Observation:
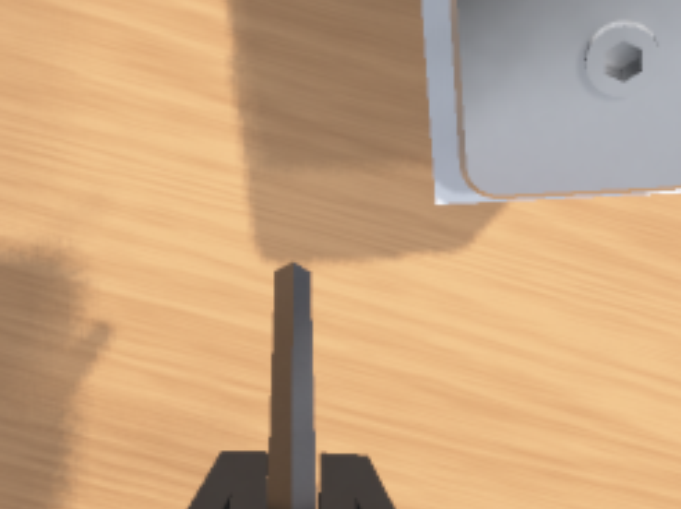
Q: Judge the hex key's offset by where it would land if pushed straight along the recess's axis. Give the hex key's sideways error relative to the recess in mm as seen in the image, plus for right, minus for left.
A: -27.8 mm
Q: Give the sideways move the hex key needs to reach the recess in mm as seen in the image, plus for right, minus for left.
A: +27.8 mm
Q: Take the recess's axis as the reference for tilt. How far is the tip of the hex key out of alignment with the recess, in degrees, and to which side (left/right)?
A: 8.0 degrees, left
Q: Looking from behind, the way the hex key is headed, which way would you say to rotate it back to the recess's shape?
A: Counterclockwise.
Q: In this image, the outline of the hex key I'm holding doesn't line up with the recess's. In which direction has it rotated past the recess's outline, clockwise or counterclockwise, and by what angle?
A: Clockwise, 7.7°.
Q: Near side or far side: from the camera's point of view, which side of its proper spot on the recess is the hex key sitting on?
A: Far side
